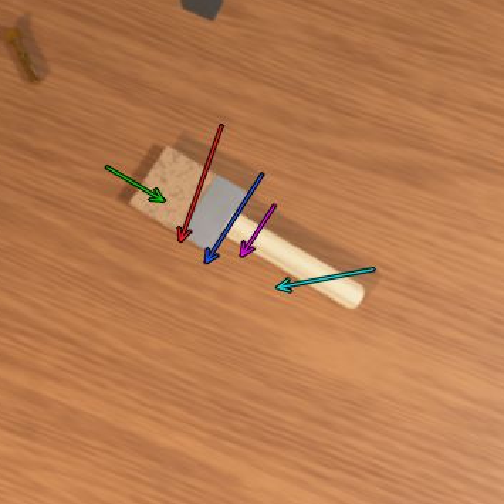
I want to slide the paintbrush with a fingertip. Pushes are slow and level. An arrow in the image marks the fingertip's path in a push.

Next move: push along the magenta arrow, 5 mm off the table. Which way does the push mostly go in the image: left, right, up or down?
down

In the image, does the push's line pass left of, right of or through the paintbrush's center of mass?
Right of it

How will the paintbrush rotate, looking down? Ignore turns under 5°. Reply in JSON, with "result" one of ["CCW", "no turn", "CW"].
{"result": "CW"}
